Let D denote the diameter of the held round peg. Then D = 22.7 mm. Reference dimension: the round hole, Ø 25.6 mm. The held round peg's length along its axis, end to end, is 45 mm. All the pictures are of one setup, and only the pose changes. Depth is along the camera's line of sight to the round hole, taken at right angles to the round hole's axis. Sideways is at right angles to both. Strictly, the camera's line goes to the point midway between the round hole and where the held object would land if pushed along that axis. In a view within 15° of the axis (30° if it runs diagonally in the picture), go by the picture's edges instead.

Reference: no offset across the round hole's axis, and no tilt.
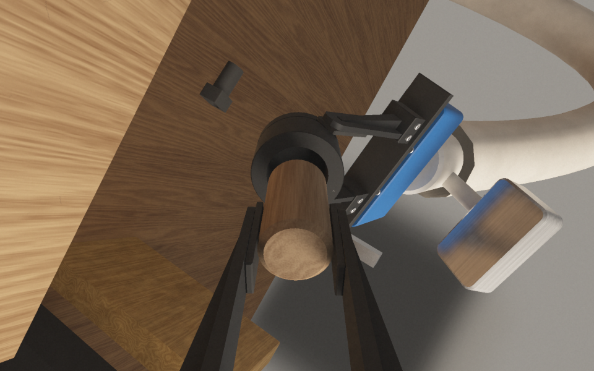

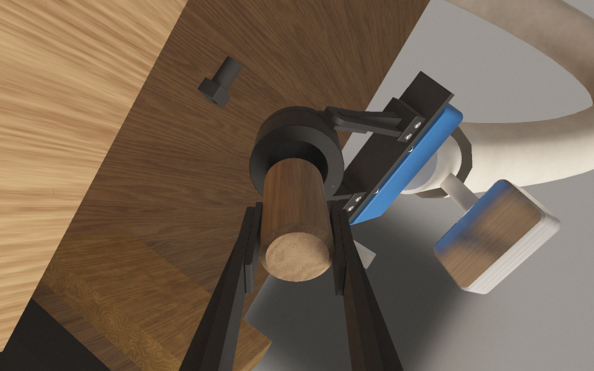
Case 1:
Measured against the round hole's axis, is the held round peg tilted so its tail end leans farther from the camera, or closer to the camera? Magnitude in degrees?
farther, 2°
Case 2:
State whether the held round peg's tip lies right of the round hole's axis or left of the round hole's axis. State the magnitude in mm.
left, 1.1 mm
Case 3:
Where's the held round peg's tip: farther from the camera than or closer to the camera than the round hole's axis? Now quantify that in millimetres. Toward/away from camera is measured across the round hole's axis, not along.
farther, 2.1 mm
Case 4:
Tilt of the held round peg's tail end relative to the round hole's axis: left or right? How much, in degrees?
right, 3°
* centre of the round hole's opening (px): (296, 170)

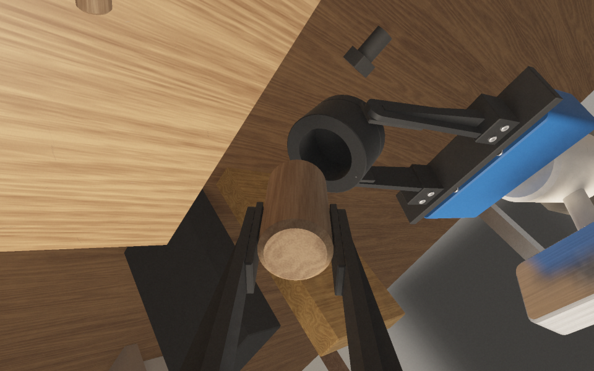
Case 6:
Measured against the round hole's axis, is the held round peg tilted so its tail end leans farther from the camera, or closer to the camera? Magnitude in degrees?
closer, 22°
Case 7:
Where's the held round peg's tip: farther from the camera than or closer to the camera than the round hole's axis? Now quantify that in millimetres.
farther, 0.3 mm
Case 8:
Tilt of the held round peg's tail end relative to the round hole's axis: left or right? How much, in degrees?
right, 18°
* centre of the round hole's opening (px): (324, 155)

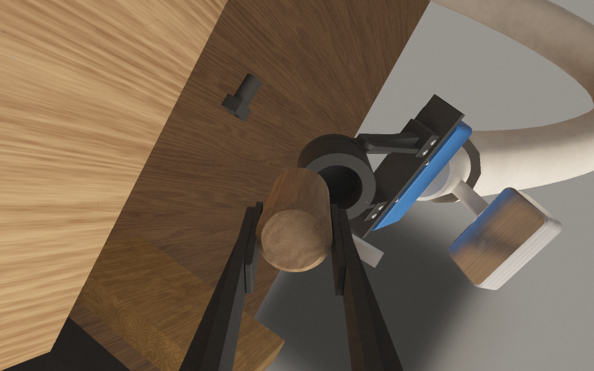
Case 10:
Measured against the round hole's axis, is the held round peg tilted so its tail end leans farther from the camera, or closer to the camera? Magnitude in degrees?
closer, 12°
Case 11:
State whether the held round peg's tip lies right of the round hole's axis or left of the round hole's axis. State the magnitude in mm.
left, 15.8 mm
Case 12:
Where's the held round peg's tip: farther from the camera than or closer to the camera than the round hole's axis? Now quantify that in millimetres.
closer, 15.7 mm
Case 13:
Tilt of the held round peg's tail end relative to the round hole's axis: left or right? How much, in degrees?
left, 1°
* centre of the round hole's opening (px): (336, 189)

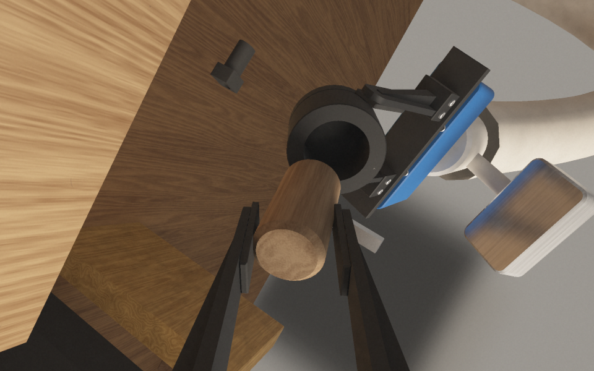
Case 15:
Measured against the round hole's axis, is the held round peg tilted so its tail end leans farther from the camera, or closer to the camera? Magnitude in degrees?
closer, 2°
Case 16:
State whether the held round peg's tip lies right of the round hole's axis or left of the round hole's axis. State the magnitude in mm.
left, 10.6 mm
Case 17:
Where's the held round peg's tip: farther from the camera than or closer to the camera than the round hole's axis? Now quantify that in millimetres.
farther, 10.7 mm
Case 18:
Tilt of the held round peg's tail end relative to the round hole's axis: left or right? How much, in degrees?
left, 11°
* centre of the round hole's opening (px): (336, 152)
